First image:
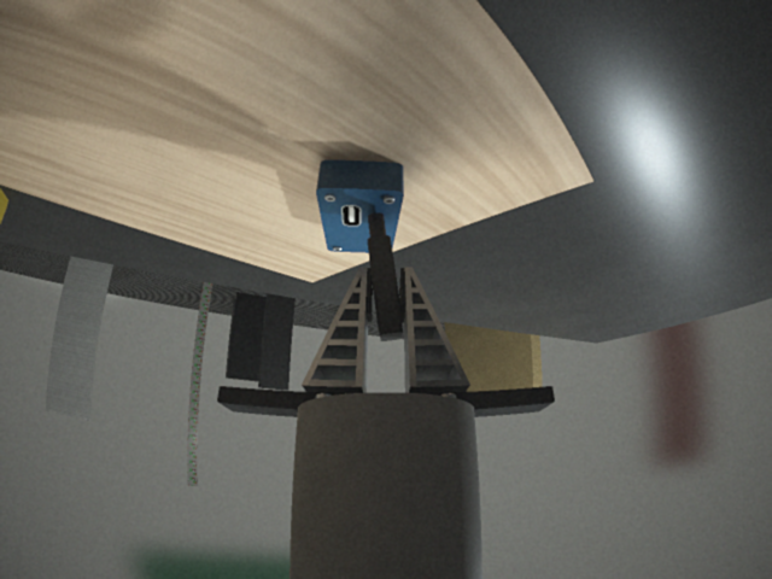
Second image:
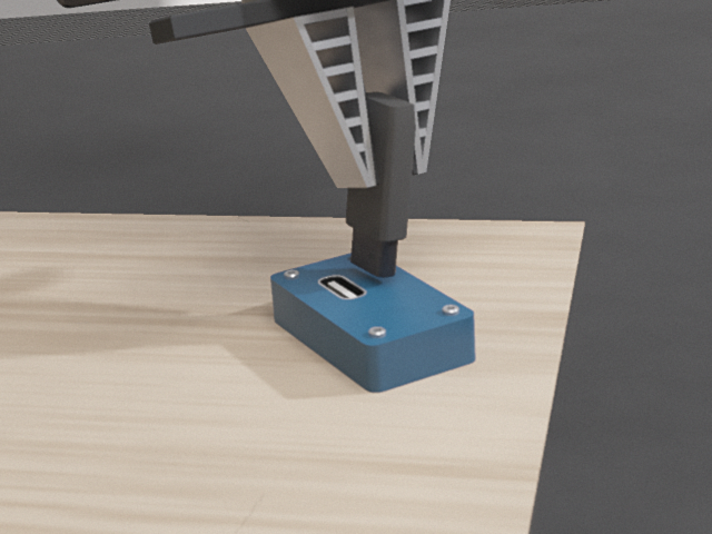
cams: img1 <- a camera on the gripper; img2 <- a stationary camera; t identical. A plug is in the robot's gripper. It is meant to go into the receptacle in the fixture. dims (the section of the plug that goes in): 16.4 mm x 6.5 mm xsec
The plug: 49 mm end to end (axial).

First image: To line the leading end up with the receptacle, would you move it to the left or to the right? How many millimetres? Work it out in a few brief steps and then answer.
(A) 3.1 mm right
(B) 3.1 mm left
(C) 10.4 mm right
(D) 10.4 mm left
Leading end at x=375, y=222, receptacle at x=351, y=216
Gap along the axis ≈ 2.7 mm
Pushed straight in, it lands at x=376, y=216
Its miss has a component of 24.7 px to the right
Scale that way ≈ 2.37 px/mm
Offset = 24.7 / 2.37 = 10.4 mm
Final answer: D
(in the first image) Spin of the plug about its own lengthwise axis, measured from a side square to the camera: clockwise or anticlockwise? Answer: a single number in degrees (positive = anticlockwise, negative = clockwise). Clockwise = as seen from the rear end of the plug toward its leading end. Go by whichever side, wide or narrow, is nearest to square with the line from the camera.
-2
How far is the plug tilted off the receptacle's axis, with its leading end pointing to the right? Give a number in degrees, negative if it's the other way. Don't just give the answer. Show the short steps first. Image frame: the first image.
Leading end at x=375, y=222
30 mm back along its center line: x=385, y=290
If it were straight, that would be at x=373, y=290
The difference has a component of 11.4 px to the right
At about 2.58 px/mm, that's 11.4 / 2.58 = 4.4 mm
Its rear end leans asin(4.4 / 30) = 8° that way, so its leading end points to the left
Final answer: -8
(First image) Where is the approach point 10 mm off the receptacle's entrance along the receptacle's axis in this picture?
x=349, y=237
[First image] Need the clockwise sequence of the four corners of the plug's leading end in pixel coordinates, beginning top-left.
x=367, y=213, x=383, y=211, x=383, y=229, x=369, y=231
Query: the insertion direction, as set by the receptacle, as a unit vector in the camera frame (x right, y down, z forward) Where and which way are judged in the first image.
[0.02, -0.95, 0.31]
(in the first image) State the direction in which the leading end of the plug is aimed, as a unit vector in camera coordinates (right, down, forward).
[-0.13, -0.95, 0.29]
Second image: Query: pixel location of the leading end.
x=372, y=268
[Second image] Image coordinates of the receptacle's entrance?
x=341, y=287
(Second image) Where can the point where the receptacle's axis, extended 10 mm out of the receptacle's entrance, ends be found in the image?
x=339, y=253
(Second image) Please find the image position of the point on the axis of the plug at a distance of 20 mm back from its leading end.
x=377, y=200
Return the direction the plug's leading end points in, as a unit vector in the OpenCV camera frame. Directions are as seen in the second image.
[-0.07, 0.94, 0.32]
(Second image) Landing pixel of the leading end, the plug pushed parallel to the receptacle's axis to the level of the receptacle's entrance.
x=373, y=277
